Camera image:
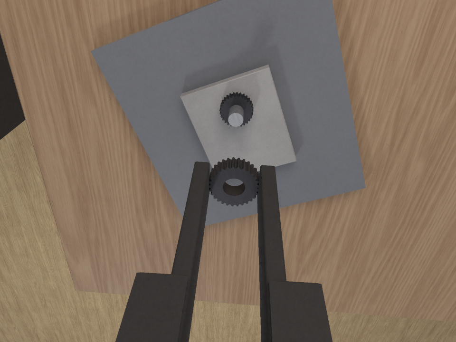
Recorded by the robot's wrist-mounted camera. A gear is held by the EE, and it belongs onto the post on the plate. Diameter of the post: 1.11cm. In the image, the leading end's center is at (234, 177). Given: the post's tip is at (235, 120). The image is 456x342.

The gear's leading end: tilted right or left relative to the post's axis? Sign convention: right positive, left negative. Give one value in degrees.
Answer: -0.5
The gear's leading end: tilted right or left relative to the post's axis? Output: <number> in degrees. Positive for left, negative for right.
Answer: 0.5
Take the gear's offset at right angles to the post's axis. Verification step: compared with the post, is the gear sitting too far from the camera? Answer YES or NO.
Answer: NO
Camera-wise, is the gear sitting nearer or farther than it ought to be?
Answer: nearer
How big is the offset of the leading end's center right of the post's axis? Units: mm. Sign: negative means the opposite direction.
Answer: 2
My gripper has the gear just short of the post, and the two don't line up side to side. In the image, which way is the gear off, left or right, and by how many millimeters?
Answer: Right, 2 mm
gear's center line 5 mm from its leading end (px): (234, 183)
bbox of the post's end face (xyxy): [228, 113, 243, 126]
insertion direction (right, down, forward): [0.05, -0.55, 0.83]
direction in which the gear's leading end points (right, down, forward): [0.05, -0.60, 0.80]
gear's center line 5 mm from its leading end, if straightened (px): (234, 183)
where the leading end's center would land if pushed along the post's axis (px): (238, 111)
